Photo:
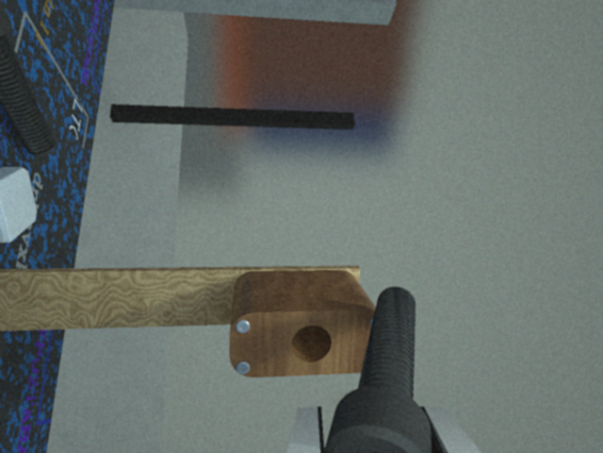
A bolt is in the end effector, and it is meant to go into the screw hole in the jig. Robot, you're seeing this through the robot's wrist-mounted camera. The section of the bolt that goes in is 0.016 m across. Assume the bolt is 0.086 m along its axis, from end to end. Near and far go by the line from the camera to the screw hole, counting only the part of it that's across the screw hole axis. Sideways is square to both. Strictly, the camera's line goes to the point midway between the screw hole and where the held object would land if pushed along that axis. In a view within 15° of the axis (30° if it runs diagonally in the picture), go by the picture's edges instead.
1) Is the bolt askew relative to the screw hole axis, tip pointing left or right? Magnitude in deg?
Right, 21 degrees
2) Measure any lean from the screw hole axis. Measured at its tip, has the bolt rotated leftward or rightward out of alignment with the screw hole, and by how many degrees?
Rightward, 21°
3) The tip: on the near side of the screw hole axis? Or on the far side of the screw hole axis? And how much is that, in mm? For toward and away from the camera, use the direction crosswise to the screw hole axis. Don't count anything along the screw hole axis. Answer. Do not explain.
Near side, 0.1 mm
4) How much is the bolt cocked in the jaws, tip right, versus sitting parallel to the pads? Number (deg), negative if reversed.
15
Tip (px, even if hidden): (396, 303)
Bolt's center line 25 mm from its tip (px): (392, 334)
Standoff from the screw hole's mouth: 2.9 mm
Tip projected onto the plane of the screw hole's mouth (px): (393, 300)
